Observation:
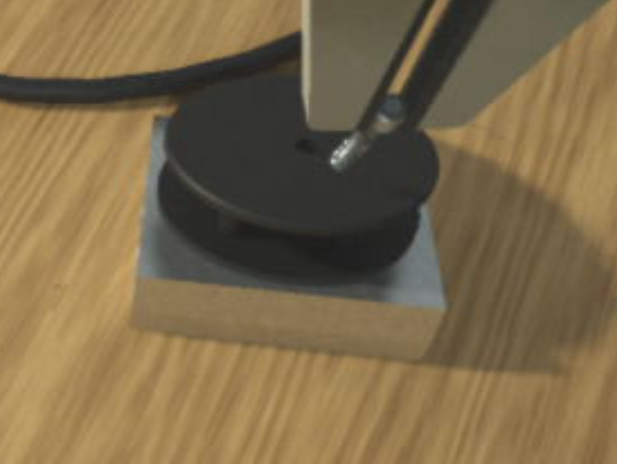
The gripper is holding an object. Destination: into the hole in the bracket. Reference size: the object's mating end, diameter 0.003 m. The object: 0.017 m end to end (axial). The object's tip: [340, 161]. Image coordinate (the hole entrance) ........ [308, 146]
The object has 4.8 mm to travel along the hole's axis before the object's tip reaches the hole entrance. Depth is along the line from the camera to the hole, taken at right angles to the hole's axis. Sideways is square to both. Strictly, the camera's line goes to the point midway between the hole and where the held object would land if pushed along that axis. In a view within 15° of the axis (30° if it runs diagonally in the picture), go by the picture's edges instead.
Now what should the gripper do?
Tilt the object's rear end 15 deg left and 28 deg to the far side, pivoting on its tip. Move the object 5 mm left and 10 mm to the far side. Then guide it straight in.

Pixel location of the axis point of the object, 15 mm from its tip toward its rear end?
[386, 114]

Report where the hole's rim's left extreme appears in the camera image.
[295, 143]

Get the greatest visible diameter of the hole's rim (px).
27 px

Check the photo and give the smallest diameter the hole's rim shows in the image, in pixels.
14 px

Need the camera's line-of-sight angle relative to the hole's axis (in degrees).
58 deg

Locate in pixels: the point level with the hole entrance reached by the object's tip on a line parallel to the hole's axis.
[332, 188]

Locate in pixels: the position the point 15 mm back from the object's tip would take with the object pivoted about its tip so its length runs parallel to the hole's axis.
[368, 70]
